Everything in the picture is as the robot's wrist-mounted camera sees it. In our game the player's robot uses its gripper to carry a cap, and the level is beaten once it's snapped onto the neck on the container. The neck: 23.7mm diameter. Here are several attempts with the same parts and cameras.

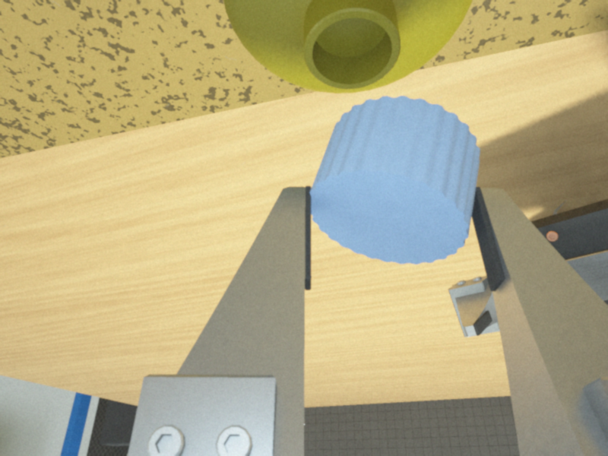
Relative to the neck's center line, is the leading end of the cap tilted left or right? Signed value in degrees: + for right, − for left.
17

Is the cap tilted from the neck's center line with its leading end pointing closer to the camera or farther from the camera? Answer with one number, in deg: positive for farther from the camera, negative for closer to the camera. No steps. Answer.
4

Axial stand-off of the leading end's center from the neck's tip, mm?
30.2 mm

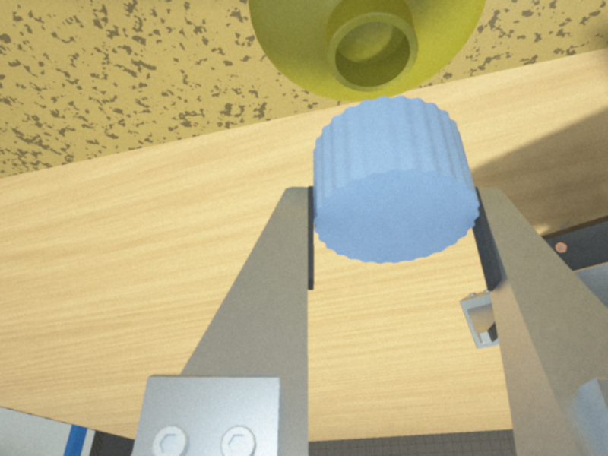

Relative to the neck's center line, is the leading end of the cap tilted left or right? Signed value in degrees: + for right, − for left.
0

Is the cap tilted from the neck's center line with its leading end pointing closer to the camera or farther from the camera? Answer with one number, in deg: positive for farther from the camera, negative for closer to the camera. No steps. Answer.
0

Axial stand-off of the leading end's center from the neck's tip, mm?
35.1 mm

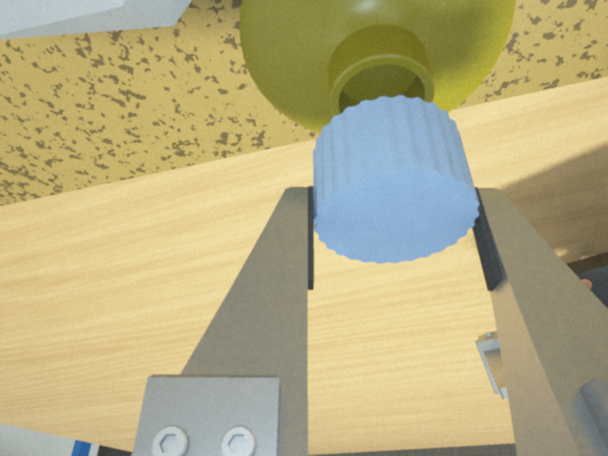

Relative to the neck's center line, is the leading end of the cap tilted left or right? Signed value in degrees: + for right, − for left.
0

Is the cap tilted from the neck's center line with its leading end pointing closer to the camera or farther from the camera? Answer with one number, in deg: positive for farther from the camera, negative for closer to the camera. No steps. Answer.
0

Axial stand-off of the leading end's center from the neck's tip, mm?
13.3 mm

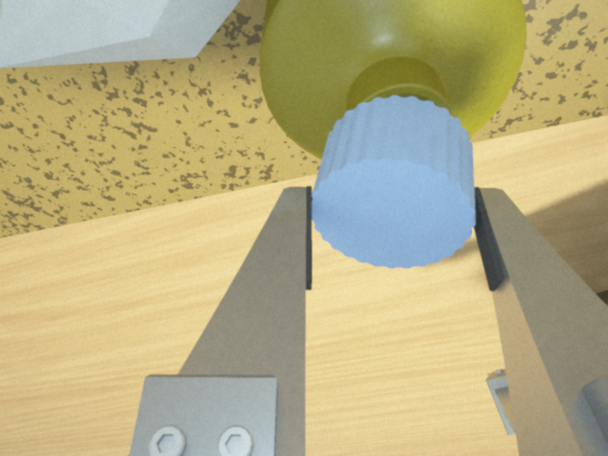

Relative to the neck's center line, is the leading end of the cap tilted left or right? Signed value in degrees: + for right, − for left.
11

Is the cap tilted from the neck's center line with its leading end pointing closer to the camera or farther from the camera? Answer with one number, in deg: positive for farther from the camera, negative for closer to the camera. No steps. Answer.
4

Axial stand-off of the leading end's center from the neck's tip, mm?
9.8 mm

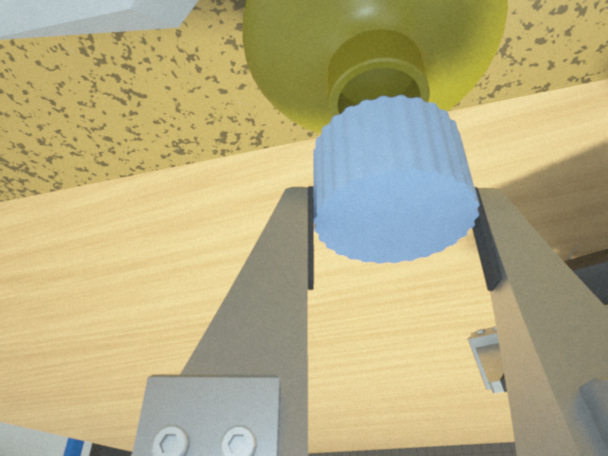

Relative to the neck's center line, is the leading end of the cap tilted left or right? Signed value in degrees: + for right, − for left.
0

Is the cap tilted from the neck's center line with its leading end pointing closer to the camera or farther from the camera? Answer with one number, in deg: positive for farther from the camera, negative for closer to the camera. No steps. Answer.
0

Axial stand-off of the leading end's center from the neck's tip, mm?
16.4 mm

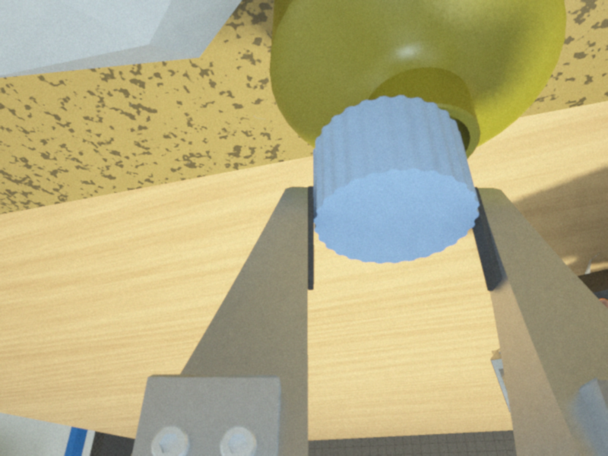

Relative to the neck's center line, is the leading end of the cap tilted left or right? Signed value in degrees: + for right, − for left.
0

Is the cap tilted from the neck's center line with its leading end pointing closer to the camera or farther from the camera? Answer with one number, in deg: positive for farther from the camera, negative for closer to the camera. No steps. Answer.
2

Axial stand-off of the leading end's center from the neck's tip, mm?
1.0 mm
